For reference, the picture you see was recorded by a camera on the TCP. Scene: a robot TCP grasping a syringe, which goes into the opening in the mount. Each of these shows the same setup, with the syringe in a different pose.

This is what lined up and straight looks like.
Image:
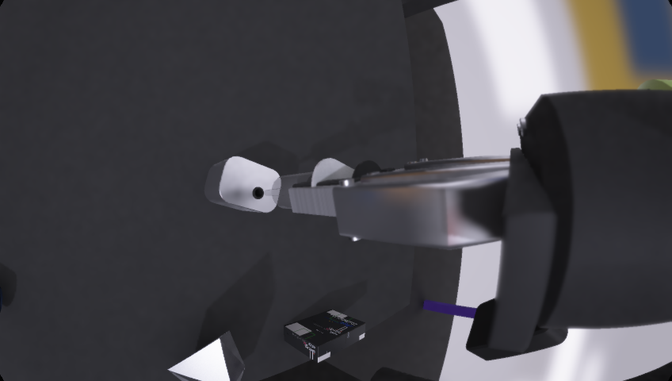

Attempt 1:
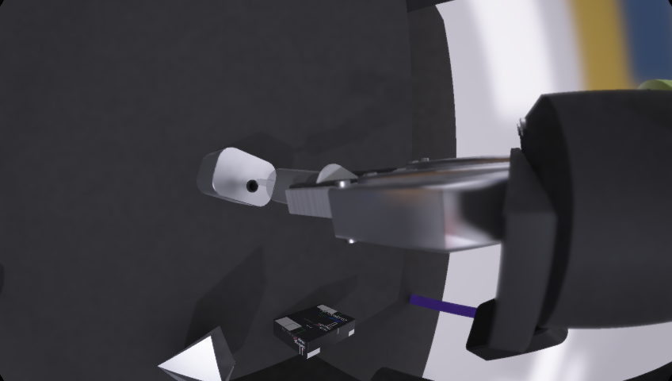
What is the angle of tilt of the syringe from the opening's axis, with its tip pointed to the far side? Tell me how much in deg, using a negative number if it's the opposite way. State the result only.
-3
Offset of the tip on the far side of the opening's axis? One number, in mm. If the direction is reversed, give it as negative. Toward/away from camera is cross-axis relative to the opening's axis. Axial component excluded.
-1
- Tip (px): (258, 181)
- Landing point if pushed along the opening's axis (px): (252, 181)

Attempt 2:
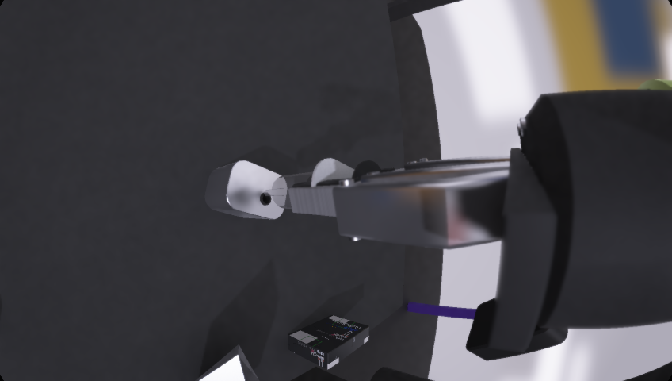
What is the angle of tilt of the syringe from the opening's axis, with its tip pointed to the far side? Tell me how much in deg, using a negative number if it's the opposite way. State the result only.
5
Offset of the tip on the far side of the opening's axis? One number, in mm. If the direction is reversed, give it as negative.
-1
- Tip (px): (266, 192)
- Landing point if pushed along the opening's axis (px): (265, 192)
